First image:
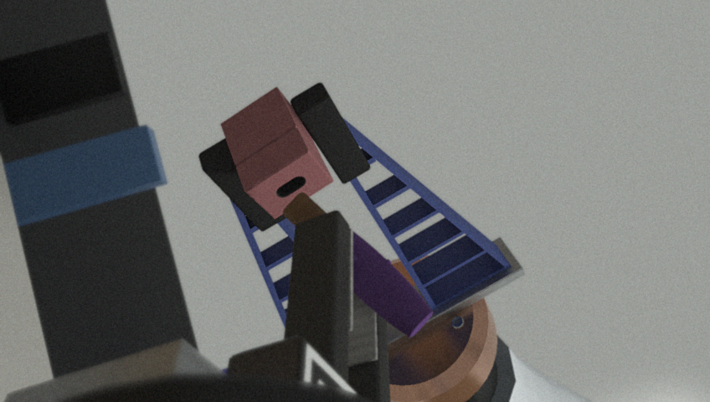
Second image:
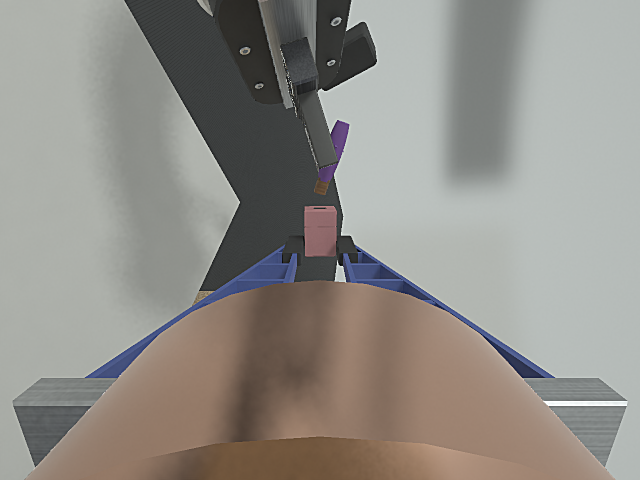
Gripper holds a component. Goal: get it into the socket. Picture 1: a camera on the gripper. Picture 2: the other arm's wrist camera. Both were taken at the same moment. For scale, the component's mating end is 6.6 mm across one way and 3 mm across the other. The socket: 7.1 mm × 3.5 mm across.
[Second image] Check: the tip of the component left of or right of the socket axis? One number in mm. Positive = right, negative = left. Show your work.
Leading end at (319, 193), socket at (319, 208)
Gap along the axis ≈ 7.7 mm
Pushed straight in, it lands at (319, 207)
Its miss has a component of 0.6 px left
Scale that way ≈ 1.83 px/mm
Offset = 0.6 / 1.83 = 0.3 mm
=> -0.3
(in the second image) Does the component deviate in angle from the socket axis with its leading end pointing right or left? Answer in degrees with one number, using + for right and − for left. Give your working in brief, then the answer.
Leading end at (319, 193)
30 mm back along its center line: (337, 138)
If it were straight, that would be at (319, 134)
The difference has a component of 18.2 px right
At about 1.98 px/mm, that's 18.2 / 1.98 = 9.2 mm
Its rear end leans asin(9.2 / 30) = 18° that way, so its leading end points left
=> -18
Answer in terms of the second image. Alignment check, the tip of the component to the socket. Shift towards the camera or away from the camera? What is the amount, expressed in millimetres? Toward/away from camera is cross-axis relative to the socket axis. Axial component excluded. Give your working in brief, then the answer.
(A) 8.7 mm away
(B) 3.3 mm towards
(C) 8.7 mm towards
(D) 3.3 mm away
The second image: leading end at (319, 193), socket at (319, 208)
The first image: leading end at (293, 203), socket at (291, 186)
Let g be the gap along the axis, d the offset away from the second image's camera, and s the offset to the right in the second image
s ≈ -0.3 mm
In the second image it looks 8.2 mm out along the axis: 0.98 g + 0.19 d = 8.2
In the first image it looks 3.5 mm out along the axis: 0.73 g - 0.67 d - 0.12 s = 3.5
Solving: g = 7.7 mm, d = 3.3 mm
=> B
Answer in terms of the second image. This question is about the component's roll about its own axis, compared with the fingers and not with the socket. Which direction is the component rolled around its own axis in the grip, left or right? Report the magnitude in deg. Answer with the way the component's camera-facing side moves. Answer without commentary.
8° right
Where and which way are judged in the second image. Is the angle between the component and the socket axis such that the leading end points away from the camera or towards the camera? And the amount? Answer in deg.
12° away
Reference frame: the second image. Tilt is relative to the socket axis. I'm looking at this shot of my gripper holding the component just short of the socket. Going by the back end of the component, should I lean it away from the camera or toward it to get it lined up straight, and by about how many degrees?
Away from the camera, 12°
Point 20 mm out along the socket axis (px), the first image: (319, 252)
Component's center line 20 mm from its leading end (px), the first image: (356, 262)
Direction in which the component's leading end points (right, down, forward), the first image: [-0.67, -0.59, 0.44]
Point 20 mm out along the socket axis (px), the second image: (319, 170)
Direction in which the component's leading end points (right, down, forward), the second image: [-0.31, 0.83, 0.47]
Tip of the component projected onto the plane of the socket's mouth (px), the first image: (283, 179)
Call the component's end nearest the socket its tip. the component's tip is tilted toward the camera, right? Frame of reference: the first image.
yes
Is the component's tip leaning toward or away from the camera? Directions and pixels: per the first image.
It's leaning toward the camera.
